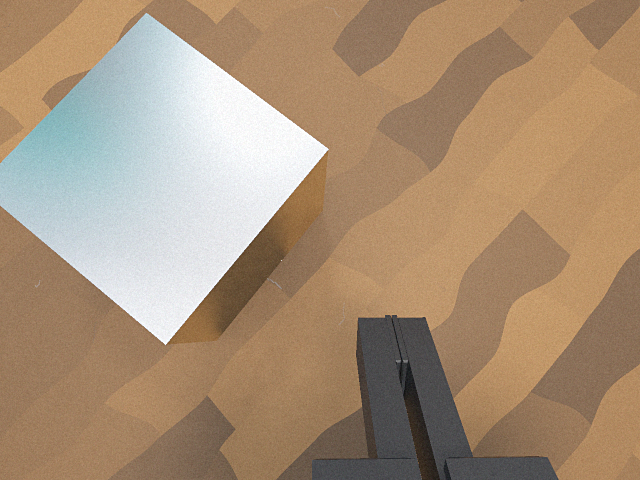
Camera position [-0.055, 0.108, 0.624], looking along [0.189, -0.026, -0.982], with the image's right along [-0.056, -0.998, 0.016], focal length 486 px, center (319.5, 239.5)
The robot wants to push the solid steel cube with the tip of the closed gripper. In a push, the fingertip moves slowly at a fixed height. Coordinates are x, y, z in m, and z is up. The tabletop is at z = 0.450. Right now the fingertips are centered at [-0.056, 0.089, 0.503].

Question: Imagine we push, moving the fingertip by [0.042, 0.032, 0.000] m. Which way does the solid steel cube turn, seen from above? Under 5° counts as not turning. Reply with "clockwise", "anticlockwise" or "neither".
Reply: anticlockwise

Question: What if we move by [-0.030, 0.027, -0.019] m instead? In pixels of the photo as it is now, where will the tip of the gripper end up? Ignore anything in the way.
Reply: [288, 454]

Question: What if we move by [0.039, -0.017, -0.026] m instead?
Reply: [419, 203]

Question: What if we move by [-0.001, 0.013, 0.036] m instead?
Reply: [347, 342]

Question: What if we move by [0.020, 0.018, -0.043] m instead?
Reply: [312, 277]

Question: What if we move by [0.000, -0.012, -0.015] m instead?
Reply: [422, 331]

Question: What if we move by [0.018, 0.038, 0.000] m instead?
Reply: [233, 266]

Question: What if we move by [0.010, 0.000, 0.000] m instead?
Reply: [385, 293]
